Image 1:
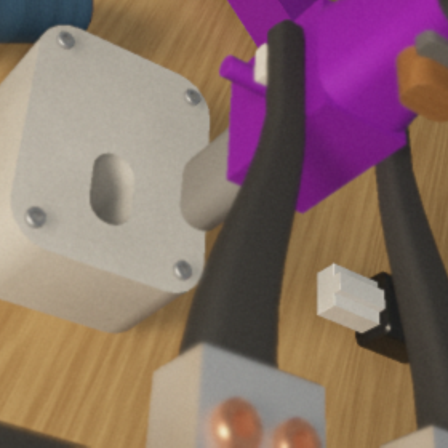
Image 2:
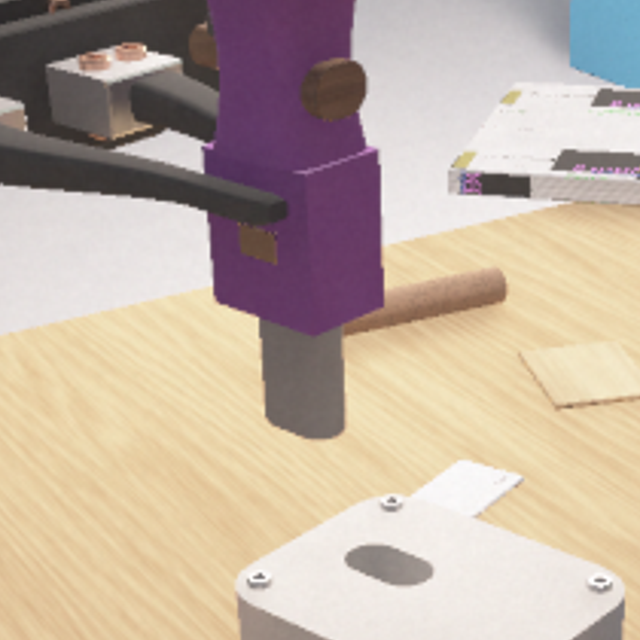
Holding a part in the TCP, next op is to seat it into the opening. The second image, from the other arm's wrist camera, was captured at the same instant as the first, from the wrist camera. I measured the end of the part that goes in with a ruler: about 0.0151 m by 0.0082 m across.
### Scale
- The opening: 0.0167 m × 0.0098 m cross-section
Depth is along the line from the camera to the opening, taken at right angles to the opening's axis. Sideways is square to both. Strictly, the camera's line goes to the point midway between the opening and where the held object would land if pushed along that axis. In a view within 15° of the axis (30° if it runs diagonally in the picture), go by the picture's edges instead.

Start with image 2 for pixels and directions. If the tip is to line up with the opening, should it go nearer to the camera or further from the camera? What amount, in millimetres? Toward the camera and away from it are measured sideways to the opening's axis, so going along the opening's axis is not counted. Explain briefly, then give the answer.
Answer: Image 2: tip at (305,423), opening at (389,564)
Image 1: tip at (199,195), opening at (112,188)
Let g be the gap along the axis, d the offset away from image 2's camera, and s the offset to the right in image 2
s ≈ -12.5 mm
In image 2 it looks 23.1 mm out along the axis: 0.86 g + 0.51 d + 0.01 s = 23.1
In image 1 it looks 11.1 mm out along the axis: 0.66 g - 0.74 d + 0.15 s = 11.1
Solving: g = 24.5 mm, d = 4.3 mm
Final answer: 4.3 mm nearer
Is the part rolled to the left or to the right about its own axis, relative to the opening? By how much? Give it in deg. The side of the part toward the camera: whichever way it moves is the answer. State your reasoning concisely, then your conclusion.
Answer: Across its tip, its midline runs from (288,432) to (322,415)
Matched to the opening, that would run from (289,432) to (322,415)
So it's rolled about 2° to the left
Final answer: 2° left
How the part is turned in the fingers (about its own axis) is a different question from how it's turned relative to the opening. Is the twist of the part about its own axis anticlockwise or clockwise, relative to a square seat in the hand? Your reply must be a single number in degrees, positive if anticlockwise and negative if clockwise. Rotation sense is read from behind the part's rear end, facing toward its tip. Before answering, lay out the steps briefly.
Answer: Across its tip, its midline runs from (288,432) to (322,415)
Square in the fingers, that would run from (288,432) to (322,415)
So it's rolled about 0°
Final answer: 0
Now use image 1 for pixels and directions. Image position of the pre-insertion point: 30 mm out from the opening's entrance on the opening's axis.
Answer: (194,117)
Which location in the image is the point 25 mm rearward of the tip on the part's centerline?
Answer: (283,130)
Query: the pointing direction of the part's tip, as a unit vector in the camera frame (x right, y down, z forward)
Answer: [-0.57, 0.52, 0.64]
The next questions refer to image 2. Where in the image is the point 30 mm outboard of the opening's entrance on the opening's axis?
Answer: (383,400)
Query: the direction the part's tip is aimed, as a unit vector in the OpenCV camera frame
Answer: [0.02, 0.85, 0.52]
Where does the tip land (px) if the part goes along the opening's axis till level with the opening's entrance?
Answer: (314,555)
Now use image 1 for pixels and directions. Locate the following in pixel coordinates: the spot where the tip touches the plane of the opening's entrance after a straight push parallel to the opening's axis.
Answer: (129,249)
